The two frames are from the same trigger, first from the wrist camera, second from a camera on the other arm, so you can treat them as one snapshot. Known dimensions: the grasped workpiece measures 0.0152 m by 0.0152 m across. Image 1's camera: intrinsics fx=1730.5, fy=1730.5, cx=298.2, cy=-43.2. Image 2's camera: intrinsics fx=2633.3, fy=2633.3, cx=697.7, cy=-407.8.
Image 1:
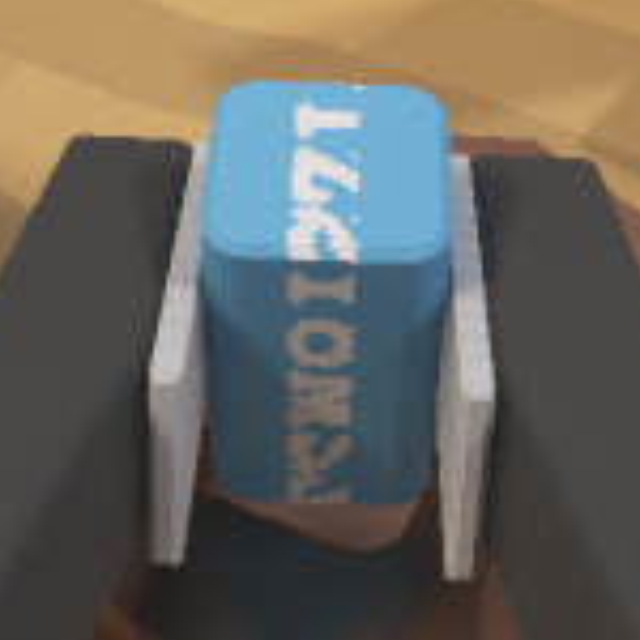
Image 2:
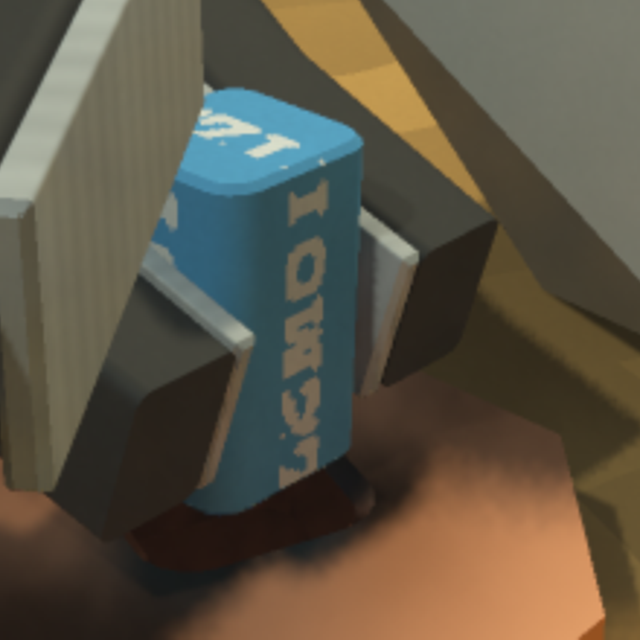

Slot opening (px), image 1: x=326, y=423
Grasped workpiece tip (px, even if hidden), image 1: x=322, y=415
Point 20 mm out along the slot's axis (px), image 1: x=345, y=228
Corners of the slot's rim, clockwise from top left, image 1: x=270, y=309, x=468, y=382, x=390, y=553, x=176, y=466
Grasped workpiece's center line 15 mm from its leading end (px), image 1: x=325, y=275
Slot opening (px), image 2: x=228, y=482
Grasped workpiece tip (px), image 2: x=224, y=452
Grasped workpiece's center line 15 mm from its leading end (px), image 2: x=229, y=269
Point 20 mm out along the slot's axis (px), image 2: x=234, y=244
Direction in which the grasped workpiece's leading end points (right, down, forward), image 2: [-0.06, 0.98, 0.19]
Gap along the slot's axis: 2.0 mm
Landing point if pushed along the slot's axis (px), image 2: x=223, y=476
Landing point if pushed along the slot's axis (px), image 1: x=321, y=433
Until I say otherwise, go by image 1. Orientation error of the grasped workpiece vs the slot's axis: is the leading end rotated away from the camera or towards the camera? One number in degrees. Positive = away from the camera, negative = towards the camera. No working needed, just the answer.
+2
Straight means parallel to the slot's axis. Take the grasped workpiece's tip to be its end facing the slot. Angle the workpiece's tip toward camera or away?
toward
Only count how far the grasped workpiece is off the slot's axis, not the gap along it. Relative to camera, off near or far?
Near
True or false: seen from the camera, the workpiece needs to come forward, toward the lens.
False
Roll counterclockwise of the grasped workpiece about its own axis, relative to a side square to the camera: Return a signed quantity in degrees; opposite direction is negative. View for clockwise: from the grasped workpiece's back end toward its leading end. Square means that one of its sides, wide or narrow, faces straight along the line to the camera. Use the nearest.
-1
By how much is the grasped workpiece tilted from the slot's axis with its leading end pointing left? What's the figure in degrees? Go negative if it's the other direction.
-3
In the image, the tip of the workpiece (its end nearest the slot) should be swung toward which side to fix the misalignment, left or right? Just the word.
left
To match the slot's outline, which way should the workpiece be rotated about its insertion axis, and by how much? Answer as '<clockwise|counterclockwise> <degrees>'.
clockwise 21
